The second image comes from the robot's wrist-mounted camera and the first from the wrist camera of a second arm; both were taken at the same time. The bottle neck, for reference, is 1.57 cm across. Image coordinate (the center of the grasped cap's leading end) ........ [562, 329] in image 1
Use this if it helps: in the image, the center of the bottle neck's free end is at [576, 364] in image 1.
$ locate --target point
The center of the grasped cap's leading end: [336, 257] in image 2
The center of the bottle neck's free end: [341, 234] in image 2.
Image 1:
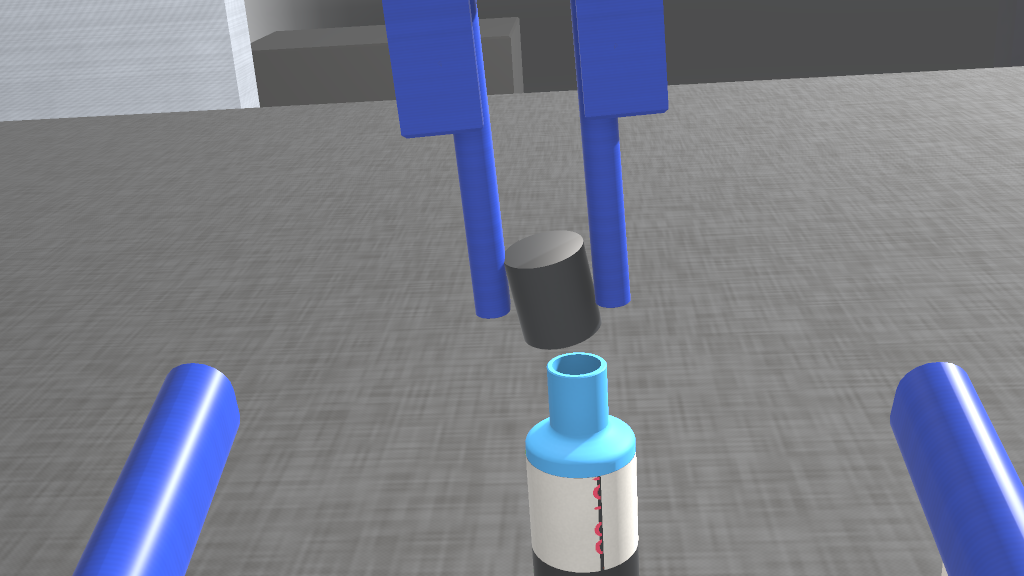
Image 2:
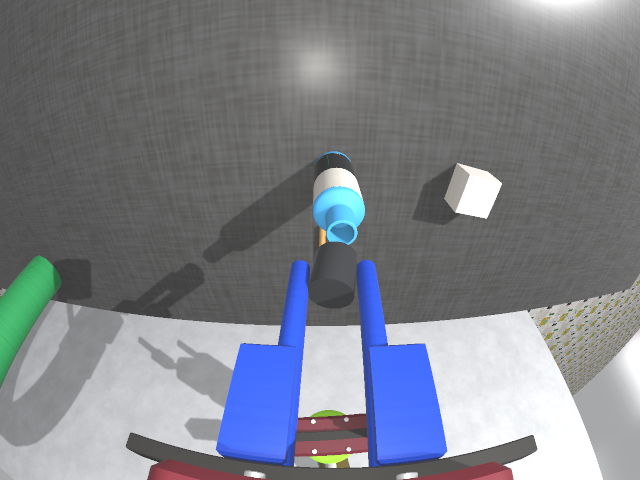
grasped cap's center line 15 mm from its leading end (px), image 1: [549, 277]
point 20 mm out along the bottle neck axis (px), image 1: [573, 293]
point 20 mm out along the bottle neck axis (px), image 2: [345, 259]
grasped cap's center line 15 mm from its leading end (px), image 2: [332, 280]
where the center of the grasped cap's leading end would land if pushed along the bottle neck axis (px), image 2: [335, 242]
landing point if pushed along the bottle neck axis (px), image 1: [564, 372]

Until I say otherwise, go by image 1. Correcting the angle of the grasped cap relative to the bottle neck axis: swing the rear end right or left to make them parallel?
right

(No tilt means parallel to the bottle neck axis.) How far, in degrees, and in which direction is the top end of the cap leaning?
10° to the left

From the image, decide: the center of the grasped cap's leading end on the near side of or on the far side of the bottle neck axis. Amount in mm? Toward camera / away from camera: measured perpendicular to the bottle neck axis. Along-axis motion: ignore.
near side, 4.9 mm

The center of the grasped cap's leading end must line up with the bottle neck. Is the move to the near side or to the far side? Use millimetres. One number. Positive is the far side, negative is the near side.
+4.9

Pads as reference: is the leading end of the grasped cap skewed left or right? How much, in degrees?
right, 7°

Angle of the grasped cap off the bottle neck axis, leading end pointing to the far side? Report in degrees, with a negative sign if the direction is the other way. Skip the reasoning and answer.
+6

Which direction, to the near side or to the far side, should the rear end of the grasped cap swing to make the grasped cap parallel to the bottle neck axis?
far side

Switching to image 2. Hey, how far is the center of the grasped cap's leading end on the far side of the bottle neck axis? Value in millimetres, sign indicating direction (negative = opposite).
+4.5

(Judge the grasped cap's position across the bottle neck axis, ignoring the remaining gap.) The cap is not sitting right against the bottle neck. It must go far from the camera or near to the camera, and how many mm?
Near to the camera, by 4.5 mm.
